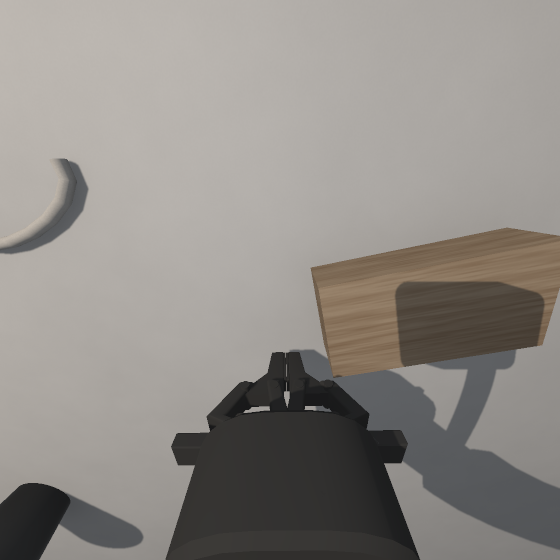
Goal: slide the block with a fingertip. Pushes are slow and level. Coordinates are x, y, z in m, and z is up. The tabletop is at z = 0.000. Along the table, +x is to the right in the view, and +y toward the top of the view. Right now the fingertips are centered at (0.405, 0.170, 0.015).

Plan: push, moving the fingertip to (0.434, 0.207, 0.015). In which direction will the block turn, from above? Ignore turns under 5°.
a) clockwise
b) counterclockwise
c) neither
a

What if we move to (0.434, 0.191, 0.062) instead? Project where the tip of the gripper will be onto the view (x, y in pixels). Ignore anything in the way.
(358, 399)
